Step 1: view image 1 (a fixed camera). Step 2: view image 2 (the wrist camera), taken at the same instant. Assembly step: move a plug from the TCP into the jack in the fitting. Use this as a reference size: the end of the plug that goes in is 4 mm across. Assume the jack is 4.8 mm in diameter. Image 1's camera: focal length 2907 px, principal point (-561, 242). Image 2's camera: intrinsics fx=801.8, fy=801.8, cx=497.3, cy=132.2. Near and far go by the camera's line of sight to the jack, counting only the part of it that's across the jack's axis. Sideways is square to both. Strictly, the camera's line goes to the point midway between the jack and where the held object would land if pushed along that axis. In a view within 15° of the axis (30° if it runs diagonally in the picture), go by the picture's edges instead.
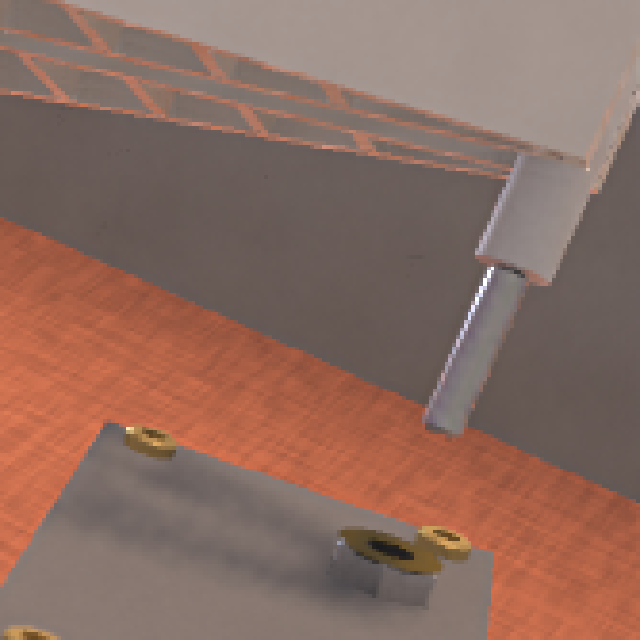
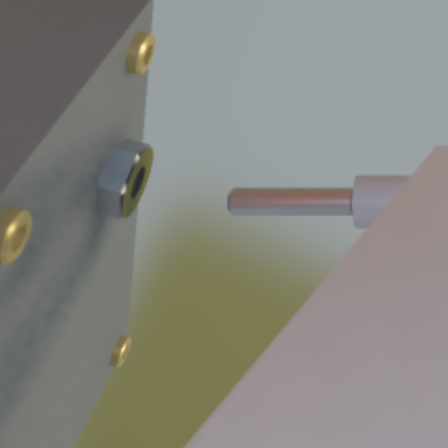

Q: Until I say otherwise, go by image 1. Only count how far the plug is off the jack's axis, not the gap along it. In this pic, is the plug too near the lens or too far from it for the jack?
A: Too far

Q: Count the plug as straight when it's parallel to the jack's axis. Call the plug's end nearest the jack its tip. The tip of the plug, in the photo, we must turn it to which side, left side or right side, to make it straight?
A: right

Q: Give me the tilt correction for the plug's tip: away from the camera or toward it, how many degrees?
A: Away from the camera, 19.7°

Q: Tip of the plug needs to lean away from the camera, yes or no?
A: Yes
